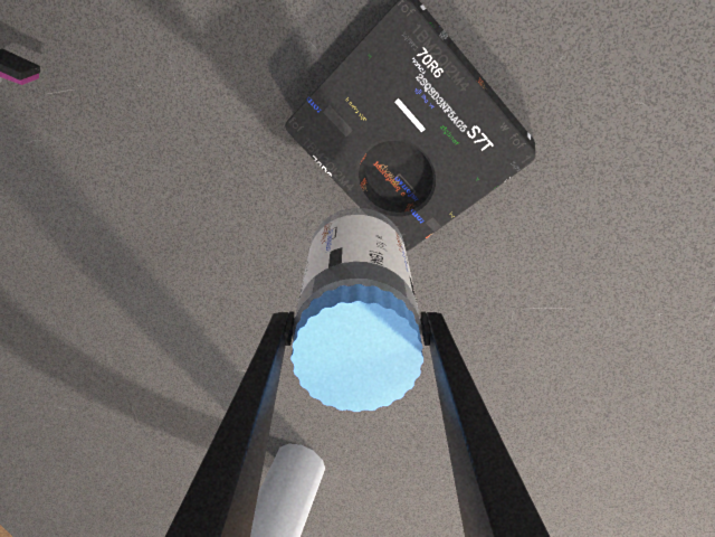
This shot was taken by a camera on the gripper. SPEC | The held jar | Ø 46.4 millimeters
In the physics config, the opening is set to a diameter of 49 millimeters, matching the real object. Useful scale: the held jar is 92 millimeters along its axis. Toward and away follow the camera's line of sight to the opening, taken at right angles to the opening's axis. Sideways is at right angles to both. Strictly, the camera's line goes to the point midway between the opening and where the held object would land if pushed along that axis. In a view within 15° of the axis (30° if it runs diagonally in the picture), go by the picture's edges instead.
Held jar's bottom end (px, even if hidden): (357, 251)
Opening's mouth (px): (394, 179)
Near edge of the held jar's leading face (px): (375, 214)
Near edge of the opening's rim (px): (412, 146)
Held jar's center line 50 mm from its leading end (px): (357, 299)
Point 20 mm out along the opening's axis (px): (388, 191)
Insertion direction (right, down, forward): [0.26, -0.52, 0.82]
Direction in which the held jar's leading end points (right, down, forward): [0.00, -0.42, 0.91]
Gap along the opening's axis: 95 mm
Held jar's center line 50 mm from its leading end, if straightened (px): (325, 310)

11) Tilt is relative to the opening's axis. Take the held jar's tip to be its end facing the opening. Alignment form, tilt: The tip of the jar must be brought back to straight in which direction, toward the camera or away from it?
The tip must be brought back 13.3° toward the camera.

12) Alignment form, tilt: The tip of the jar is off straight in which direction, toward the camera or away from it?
The tip is off straight by 13.3° away from the camera.

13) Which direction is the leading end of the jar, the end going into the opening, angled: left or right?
left

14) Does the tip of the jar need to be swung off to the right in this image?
Yes.

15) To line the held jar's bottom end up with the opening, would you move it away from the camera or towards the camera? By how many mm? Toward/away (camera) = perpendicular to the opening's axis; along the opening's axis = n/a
Away, 1 mm
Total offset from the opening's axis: 1 mm
